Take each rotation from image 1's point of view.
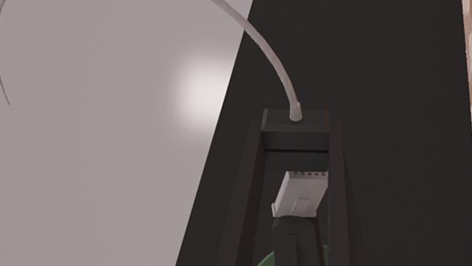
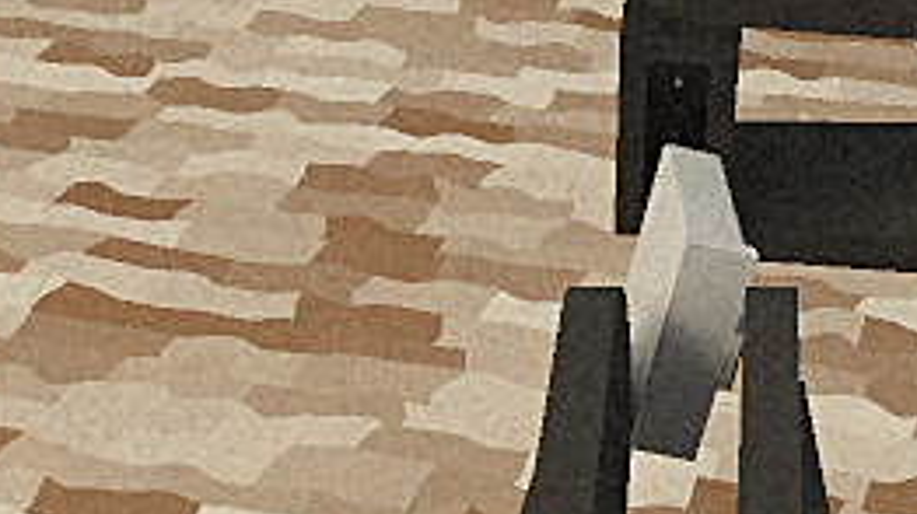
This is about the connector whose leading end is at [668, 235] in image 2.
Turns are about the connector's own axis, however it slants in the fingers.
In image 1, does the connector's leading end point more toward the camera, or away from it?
Toward
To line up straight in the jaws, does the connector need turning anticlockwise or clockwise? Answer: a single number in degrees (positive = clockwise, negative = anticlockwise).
17
